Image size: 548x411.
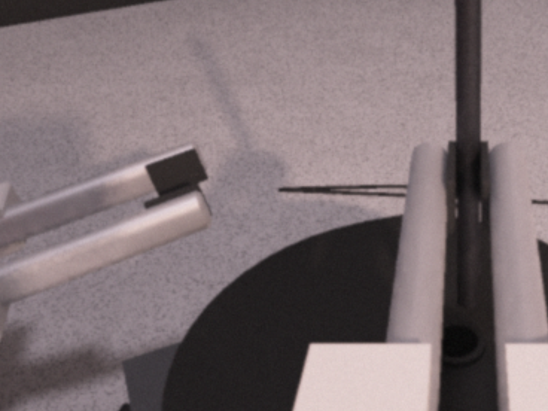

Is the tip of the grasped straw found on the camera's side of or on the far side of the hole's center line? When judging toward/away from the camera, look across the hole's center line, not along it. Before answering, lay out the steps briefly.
Bottom at [468, 300], hole at [456, 340]
Gap along the axis ≈ 17.4 mm
Pushed straight in, it lands at [467, 351]
Its miss has a component of 10.2 px towards the camera
Scale that way ≈ 2.61 px/mm
Offset = 10.2 / 2.61 = 3.9 mm
=> Camera's side
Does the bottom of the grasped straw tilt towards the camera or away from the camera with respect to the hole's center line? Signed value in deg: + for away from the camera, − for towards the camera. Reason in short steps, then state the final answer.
Bottom at [468, 300]
50 mm back along its center line: [468, 138]
If it were straight, that would be at [469, 135]
The difference has a component of 2.4 px towards the camera
At about 1.95 px/mm, that's 2.4 / 1.95 = 1.2 mm
Its top leans asin(1.2 / 50) = 1° that way, so its bottom points away from the camera
=> 1
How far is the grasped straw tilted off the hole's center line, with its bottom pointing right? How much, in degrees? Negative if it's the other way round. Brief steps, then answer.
Bottom at [468, 300]
50 mm back along its center line: [468, 138]
If it were straight, that would be at [469, 135]
The difference has a component of 1.7 px left
At about 4.12 px/mm, that's 1.7 / 4.12 = 0.4 mm
Its top leans asin(0.4 / 50) = 0° that way
=> 0
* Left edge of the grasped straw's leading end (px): [456, 300]
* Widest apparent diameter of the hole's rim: 45 px
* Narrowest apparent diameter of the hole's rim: 32 px
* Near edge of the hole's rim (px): [455, 357]
